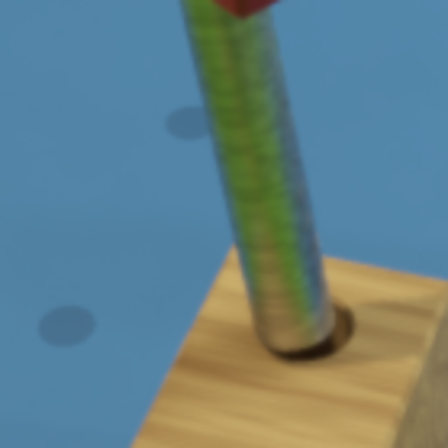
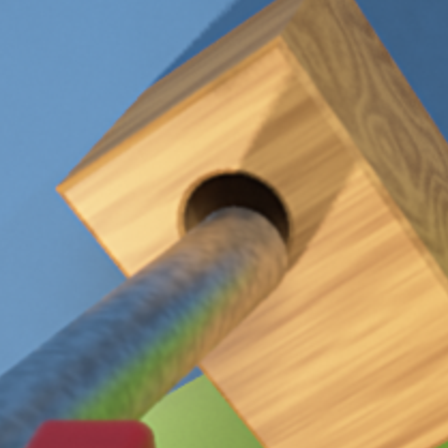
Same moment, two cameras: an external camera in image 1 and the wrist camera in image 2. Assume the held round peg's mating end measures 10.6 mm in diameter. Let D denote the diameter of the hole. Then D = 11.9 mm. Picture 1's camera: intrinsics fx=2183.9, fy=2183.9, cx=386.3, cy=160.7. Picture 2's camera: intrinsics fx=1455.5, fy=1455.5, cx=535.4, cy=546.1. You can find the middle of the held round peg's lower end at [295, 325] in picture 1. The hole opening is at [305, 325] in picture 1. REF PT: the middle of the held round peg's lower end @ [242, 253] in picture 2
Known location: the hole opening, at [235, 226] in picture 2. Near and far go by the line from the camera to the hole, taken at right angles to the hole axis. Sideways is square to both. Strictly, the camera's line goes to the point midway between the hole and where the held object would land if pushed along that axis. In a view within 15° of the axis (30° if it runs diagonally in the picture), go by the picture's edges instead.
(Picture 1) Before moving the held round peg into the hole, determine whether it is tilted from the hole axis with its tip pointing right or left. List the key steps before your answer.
Tip at [295, 325]
30 mm back along its center line: [252, 128]
If it were straight, that would be at [285, 150]
The difference has a component of 32.1 px left
At about 8.27 px/mm, that's 32.1 / 8.27 = 3.9 mm
Its rear end leans asin(3.9 / 30) = 7° that way, so its tip points right
Final answer: right

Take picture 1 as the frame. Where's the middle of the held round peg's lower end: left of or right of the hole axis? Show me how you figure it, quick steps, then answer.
Tip at [295, 325], hole at [305, 325]
Gap along the axis ≈ 2.2 mm
Pushed straight in, it lands at [296, 337]
Its miss has a component of 10.2 px left
Scale that way ≈ 7.69 px/mm
Offset = 10.2 / 7.69 = 1.3 mm
Final answer: left

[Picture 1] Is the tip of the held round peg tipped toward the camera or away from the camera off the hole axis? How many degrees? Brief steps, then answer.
If it were straight, the held round peg would be seen about 44° from end-on
It's seen about 55° from end-on
Its rear end leans 55 - 44 = 11° away from the camera, so its tip points toward the camera
Final answer: toward, 11 deg

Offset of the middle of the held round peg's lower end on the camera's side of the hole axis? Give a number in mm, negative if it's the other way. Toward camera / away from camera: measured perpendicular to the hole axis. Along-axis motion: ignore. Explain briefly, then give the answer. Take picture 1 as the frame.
Picture 1: tip at [295, 325], hole at [305, 325]
Picture 2: tip at [242, 253], hole at [235, 226]
Let g be the gap along the axis, d the offset away from picture 1's camera, and s the offset to the right in picture 1
s ≈ -1.3 mm
In picture 1 it looks 0.0 mm out along the axis: 0.7 g + 0.71 d = 0.0
In picture 2 it looks 2.0 mm across the axis (right is positive): -0.99 d + 0.1 s = 2.0
Solving: g = 2.2 mm, d = -2.2 mm
Final answer: 2.2
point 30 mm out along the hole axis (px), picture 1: [296, 152]
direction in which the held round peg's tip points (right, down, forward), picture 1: [0.15, 0.84, 0.52]
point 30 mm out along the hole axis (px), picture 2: [179, 332]
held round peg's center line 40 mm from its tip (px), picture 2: [66, 405]
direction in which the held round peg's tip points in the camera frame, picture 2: [0.22, -0.50, 0.84]
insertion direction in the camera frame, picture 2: [0.00, -0.52, 0.85]
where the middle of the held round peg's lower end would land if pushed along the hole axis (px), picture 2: [245, 246]

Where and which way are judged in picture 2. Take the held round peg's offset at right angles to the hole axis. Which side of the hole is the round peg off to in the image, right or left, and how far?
Right, 2.0 mm

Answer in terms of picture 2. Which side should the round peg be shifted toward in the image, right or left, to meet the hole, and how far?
Left, 2.0 mm
